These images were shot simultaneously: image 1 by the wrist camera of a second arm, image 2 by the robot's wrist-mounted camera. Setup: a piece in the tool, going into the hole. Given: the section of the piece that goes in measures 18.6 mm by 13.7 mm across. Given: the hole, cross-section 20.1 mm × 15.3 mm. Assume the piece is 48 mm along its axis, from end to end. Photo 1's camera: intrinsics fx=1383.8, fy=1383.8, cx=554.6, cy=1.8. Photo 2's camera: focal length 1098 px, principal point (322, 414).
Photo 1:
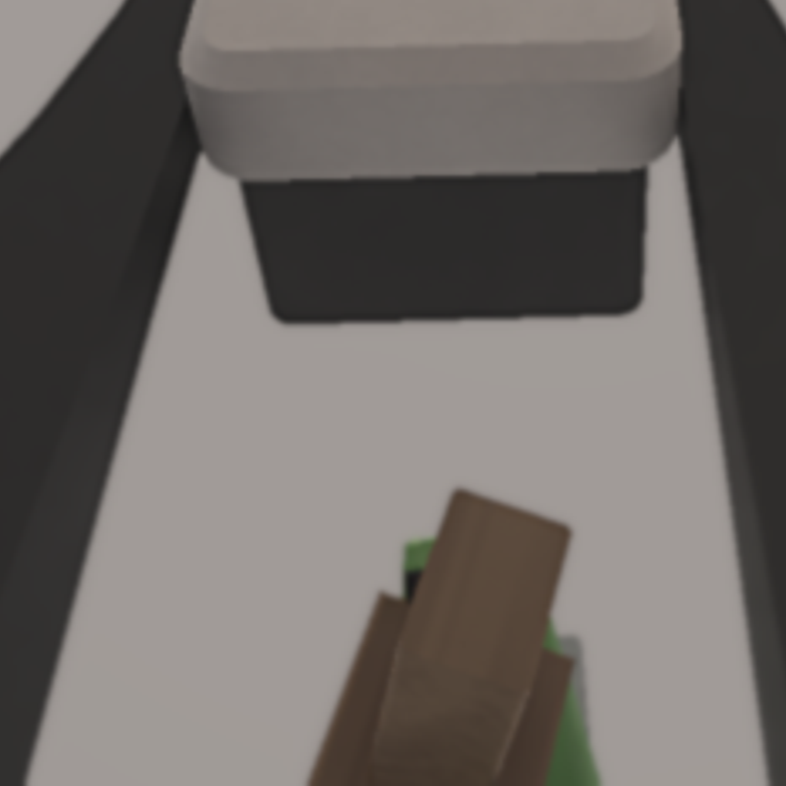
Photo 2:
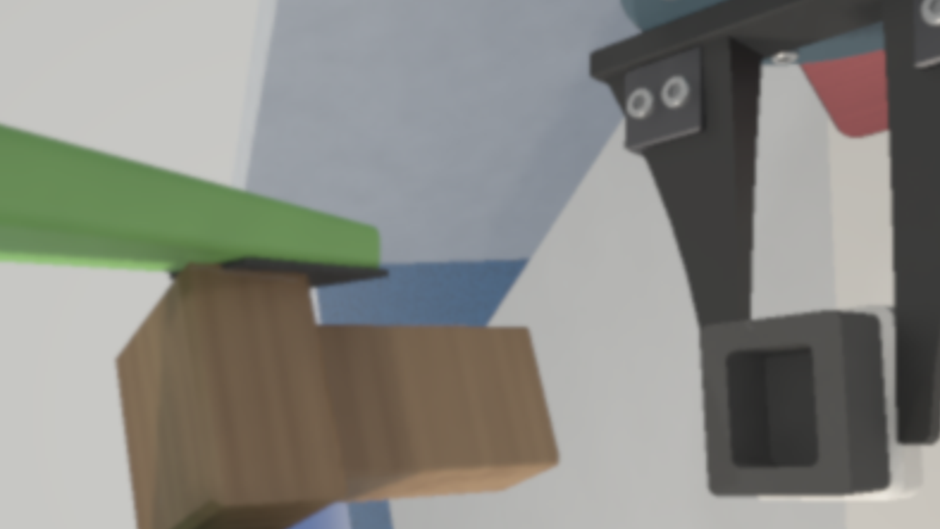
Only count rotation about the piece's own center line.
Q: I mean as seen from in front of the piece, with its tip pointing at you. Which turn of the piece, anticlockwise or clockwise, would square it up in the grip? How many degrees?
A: 18° anticlockwise
